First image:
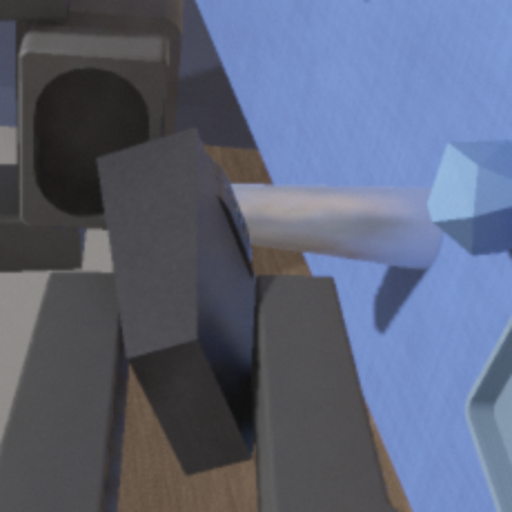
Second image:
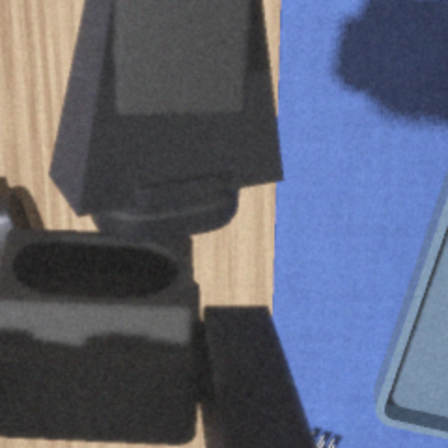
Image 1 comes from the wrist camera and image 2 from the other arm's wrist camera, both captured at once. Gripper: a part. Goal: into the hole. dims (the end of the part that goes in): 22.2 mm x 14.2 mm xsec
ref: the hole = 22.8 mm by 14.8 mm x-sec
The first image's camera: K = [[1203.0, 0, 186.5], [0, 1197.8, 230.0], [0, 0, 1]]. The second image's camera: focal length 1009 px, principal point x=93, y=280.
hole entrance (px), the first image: x=90, y=146
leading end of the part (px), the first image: x=187, y=213
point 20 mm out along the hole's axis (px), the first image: x=77, y=234
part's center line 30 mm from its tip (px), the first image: x=190, y=360
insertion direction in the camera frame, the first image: [0.01, -0.57, 0.82]
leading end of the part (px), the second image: x=164, y=215
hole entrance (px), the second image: x=95, y=265
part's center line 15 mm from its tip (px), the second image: x=168, y=120
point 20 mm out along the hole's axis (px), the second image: x=95, y=132
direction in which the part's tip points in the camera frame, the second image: [0.00, 0.84, 0.55]
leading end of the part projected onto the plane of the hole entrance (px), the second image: x=163, y=217
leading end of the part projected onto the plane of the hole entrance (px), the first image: x=187, y=211
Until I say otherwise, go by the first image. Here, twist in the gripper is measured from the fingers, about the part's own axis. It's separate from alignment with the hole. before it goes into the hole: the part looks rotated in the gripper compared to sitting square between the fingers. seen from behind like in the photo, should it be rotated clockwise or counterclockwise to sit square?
clockwise
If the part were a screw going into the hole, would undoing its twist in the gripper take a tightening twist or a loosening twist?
It would take a tightening twist of 20 degrees.
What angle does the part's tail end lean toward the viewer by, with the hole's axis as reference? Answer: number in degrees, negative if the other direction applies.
0
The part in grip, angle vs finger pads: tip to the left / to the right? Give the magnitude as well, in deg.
left, 1 degree
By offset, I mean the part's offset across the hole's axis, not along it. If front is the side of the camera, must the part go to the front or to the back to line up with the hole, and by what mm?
To the front, 8.8 mm.
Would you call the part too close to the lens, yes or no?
No
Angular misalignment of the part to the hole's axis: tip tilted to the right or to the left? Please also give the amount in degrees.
left, 1 degree
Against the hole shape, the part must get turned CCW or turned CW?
CW
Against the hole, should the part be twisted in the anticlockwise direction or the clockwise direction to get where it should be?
clockwise
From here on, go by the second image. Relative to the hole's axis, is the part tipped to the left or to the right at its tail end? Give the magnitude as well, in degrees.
0 degrees
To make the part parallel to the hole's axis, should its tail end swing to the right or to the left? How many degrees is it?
0 degrees
